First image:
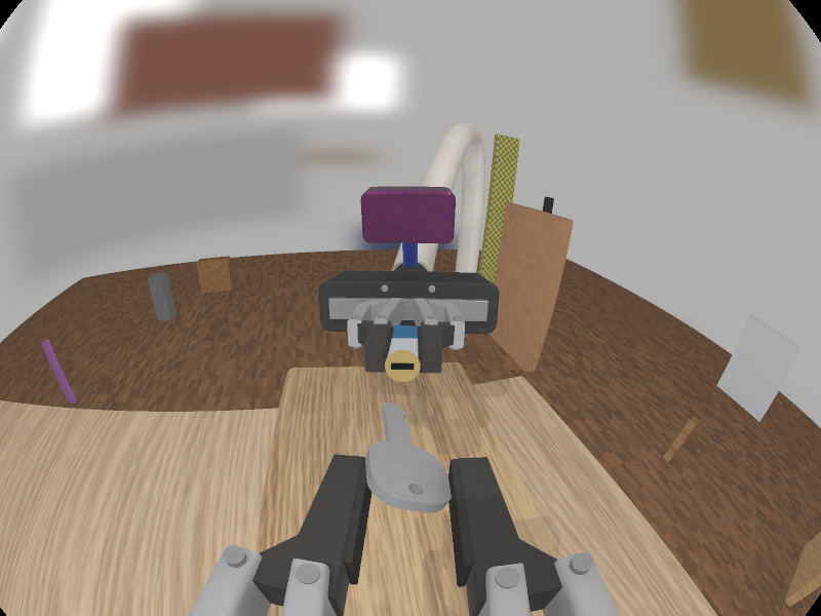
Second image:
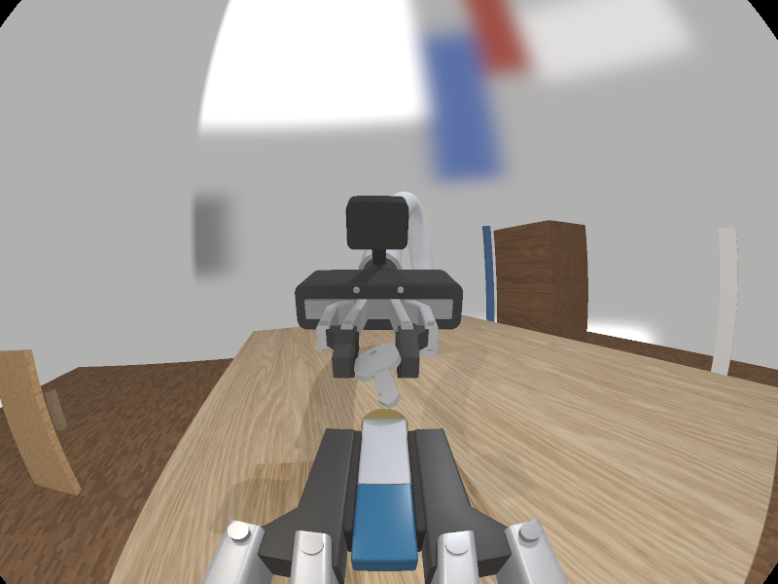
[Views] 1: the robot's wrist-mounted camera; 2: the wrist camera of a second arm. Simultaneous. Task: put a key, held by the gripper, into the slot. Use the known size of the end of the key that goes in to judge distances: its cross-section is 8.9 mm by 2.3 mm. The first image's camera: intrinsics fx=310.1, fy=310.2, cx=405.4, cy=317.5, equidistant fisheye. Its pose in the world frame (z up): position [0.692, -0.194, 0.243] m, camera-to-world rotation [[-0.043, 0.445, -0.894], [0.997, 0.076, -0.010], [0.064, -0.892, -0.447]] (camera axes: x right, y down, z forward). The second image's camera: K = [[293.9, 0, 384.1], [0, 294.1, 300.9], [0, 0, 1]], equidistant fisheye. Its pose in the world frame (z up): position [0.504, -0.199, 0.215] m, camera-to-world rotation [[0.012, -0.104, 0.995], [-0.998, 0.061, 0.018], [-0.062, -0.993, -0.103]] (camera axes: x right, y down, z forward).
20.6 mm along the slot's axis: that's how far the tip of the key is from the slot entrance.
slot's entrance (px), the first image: (402, 366)
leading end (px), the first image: (393, 405)
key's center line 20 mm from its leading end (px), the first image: (400, 439)
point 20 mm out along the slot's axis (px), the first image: (400, 389)
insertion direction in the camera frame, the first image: [0.03, -0.27, 0.96]
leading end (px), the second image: (391, 405)
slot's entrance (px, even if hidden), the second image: (384, 426)
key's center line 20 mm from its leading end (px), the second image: (382, 378)
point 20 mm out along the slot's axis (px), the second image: (384, 391)
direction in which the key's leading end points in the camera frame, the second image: [0.18, 0.28, -0.94]
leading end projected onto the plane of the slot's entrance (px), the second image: (392, 441)
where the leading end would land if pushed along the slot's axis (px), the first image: (396, 380)

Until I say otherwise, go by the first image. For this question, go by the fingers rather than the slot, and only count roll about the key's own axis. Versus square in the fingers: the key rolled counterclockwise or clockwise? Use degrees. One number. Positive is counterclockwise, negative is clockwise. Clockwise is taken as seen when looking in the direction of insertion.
-24

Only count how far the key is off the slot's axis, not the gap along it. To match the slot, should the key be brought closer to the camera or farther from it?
Closer

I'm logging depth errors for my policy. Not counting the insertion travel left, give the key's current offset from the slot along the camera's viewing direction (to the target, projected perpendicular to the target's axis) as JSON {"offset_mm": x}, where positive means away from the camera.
{"offset_mm": 6.9}

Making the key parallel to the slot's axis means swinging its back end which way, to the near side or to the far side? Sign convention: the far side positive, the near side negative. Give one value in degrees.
+1

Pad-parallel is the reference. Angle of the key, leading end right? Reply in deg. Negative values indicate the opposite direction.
-10

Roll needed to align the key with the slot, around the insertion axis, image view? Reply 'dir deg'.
ccw 24

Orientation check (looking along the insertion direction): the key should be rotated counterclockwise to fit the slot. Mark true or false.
True
